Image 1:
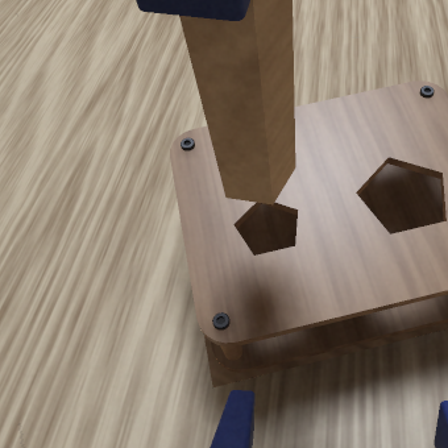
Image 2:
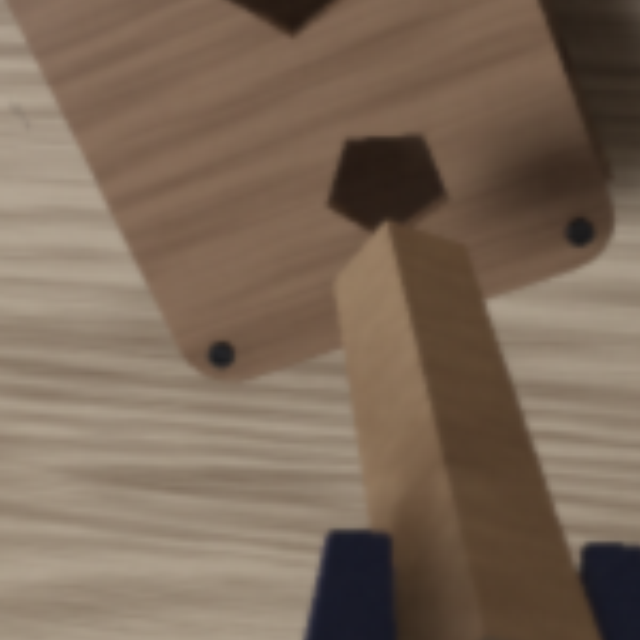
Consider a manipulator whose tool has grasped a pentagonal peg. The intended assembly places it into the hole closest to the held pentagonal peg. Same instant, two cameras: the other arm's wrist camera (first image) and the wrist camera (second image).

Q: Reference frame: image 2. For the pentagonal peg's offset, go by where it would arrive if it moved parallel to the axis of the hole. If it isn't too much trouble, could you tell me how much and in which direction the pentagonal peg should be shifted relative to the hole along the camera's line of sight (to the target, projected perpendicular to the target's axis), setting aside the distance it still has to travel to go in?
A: 0.8 mm toward the camera
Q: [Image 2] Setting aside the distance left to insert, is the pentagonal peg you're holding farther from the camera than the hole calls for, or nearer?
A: Farther
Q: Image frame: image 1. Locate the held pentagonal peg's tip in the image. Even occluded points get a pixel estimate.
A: (256, 173)
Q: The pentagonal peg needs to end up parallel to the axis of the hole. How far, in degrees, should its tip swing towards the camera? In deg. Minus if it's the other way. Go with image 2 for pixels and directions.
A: 1
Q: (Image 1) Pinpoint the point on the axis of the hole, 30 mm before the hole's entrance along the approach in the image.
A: (258, 155)
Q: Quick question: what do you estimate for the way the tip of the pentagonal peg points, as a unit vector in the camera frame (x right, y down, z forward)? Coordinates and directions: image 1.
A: [0.04, 0.45, 0.89]
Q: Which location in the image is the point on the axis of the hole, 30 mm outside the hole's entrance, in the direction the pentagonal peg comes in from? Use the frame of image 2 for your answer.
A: (395, 296)
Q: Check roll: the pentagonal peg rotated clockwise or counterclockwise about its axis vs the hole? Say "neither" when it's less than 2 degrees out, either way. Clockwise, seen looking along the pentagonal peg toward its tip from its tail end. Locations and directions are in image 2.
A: clockwise
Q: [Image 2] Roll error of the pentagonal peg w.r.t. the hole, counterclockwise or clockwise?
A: clockwise
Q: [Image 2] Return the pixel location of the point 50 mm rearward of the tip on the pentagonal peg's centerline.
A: (469, 547)
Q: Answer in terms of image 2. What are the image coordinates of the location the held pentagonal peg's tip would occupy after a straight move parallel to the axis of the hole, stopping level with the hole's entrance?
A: (396, 189)
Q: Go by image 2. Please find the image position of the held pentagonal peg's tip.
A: (404, 281)
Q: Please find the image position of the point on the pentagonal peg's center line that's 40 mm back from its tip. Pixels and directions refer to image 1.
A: (236, 37)
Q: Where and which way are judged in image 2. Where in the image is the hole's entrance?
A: (386, 185)
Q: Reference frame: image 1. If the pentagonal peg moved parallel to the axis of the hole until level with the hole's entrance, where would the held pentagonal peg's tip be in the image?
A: (265, 230)
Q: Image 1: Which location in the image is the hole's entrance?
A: (268, 226)
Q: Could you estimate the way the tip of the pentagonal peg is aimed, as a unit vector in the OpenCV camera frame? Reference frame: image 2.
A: [-0.05, -0.32, 0.95]
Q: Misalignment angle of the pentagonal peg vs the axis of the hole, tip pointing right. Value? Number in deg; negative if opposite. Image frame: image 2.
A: -4
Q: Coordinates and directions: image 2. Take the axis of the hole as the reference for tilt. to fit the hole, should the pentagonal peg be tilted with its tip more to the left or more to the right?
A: right
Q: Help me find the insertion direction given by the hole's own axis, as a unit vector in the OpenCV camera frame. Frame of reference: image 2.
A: [0.02, -0.34, 0.94]
